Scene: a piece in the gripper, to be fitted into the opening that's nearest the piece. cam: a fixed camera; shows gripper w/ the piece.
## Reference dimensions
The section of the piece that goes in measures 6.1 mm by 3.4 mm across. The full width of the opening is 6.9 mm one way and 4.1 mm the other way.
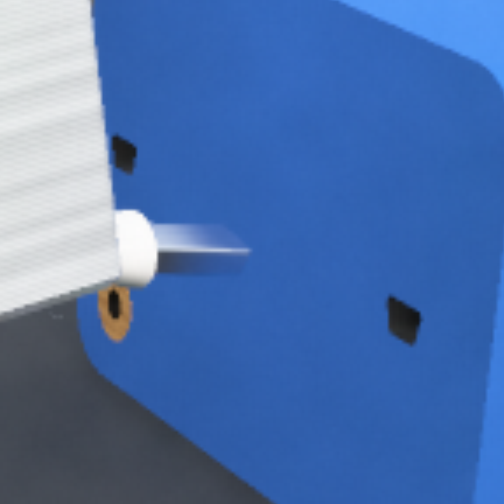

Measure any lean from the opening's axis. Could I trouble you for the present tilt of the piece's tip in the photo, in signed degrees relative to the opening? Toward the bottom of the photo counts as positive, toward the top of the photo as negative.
+5°

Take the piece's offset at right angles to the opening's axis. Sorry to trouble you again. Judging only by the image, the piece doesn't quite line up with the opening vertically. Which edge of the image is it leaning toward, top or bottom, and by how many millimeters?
Top, 9.0 mm

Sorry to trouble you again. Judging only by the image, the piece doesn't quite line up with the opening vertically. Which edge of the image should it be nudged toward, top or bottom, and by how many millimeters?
Bottom, 9.0 mm

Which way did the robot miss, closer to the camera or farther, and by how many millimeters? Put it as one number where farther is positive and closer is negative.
-4.7 mm

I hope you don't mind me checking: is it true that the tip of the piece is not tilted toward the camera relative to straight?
Yes

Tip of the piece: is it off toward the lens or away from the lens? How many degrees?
Away from the lens, 6°

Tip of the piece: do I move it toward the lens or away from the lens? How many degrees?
Toward the lens, 6°
